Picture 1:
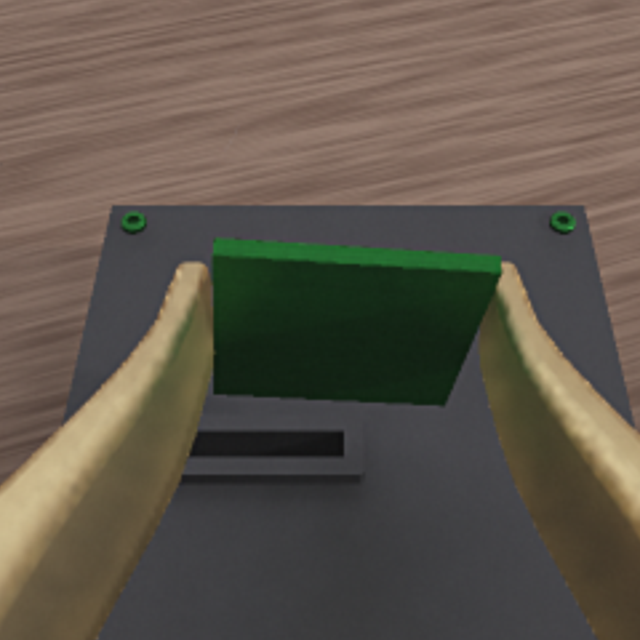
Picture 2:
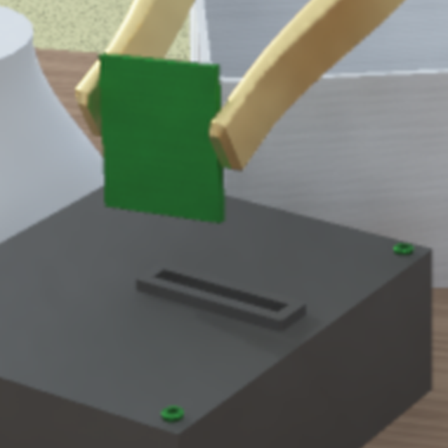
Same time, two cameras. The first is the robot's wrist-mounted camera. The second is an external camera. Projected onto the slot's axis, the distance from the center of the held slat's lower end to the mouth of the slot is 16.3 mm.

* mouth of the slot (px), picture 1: x=230, y=443
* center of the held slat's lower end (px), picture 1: x=330, y=393
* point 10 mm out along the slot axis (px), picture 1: x=225, y=411
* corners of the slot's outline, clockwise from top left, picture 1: x=118, y=430, x=344, y=430, x=344, y=457, x=113, y=457
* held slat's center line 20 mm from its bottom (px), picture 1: x=343, y=330
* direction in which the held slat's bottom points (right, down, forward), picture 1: [-0.10, 0.60, 0.80]
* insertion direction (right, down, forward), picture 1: [0.00, 0.70, 0.72]
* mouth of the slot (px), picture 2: x=219, y=290
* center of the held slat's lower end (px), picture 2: x=164, y=214
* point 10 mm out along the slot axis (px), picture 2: x=218, y=253
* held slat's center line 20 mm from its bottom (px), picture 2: x=161, y=135
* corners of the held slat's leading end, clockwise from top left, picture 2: x=104, y=207, x=111, y=204, x=225, y=221, x=219, y=224
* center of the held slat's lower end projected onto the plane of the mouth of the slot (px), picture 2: x=166, y=274
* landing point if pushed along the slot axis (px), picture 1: x=331, y=447
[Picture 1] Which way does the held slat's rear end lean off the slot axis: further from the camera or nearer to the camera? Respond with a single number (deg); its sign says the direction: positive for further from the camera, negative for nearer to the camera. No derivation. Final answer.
-8
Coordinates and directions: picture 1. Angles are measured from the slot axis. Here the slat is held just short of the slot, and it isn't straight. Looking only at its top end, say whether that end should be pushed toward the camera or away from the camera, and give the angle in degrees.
Away from the camera, 8°
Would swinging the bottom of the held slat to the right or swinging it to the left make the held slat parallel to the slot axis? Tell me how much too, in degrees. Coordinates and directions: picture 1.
5 degrees right
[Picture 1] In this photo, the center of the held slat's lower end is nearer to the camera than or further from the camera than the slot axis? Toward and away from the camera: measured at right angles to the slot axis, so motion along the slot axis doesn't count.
nearer
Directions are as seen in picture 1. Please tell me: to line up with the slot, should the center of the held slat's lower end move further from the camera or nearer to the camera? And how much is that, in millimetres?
2.7 mm further
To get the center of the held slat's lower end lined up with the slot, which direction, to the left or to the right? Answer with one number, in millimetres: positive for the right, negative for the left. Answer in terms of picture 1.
-16.6
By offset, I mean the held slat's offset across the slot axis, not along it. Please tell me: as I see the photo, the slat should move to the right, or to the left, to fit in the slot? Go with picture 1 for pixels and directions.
To the left
